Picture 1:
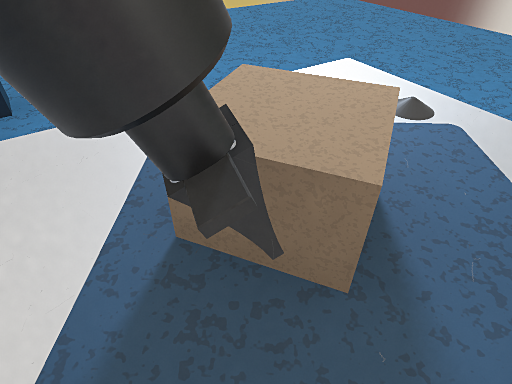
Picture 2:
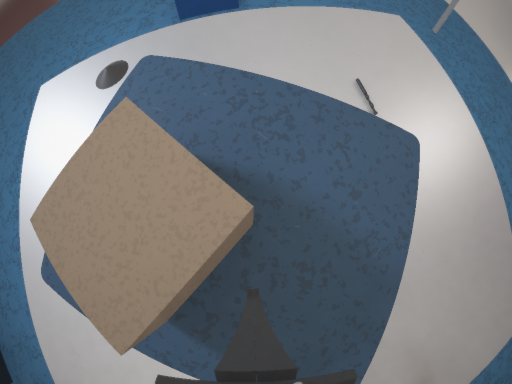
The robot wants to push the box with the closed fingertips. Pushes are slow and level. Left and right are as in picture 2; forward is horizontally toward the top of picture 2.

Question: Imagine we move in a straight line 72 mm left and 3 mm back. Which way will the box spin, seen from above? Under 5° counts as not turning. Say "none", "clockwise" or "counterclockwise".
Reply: clockwise

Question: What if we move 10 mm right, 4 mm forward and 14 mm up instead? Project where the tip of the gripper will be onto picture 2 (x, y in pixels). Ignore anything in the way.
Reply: [267, 289]

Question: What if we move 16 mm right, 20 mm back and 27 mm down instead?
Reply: [271, 307]

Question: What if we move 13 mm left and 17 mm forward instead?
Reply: [236, 269]

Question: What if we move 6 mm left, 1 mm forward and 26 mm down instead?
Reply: [245, 285]

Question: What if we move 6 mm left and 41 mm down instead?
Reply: [246, 283]

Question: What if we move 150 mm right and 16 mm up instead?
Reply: [429, 275]

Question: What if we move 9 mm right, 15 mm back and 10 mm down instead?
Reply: [264, 307]
